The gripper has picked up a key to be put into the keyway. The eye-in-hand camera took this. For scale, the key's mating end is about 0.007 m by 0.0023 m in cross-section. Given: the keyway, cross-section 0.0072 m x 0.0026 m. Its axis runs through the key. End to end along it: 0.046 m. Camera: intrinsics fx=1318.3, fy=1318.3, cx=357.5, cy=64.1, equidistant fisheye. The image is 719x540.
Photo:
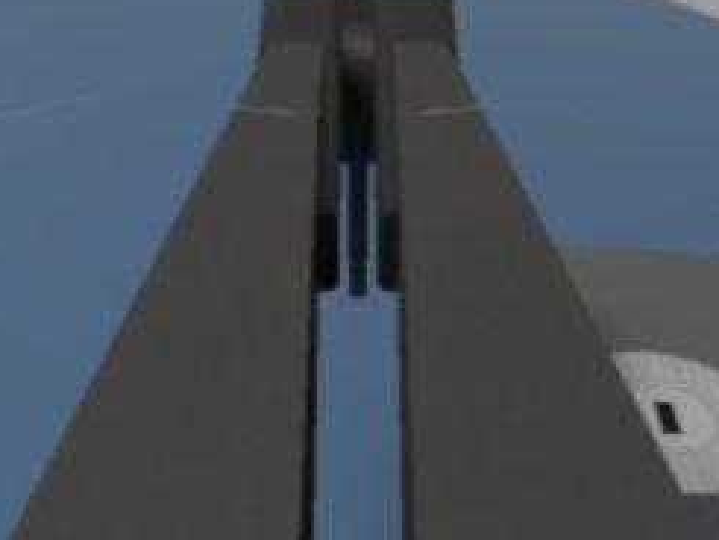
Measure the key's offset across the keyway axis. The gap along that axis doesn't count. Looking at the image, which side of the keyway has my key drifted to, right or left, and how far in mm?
Left, 42.6 mm
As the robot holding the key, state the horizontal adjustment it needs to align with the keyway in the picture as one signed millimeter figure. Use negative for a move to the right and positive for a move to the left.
-42.6 mm
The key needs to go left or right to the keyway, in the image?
Right
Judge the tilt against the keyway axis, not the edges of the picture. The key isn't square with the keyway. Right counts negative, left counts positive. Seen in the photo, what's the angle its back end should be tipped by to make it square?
-2.5°
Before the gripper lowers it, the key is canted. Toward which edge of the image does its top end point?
Left
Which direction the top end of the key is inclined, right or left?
It is inclined to the left.
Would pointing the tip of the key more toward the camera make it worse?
No
